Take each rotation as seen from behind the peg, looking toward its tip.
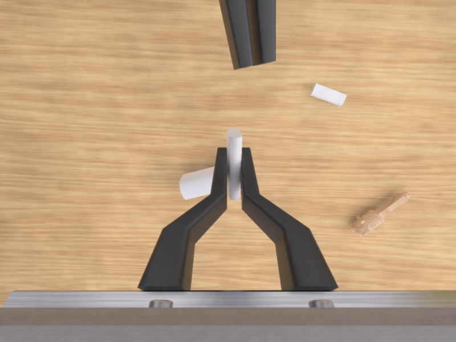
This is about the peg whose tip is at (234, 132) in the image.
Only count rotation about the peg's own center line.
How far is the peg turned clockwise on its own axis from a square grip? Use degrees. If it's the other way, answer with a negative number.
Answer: 9

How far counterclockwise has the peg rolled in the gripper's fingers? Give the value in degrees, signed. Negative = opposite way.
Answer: -9
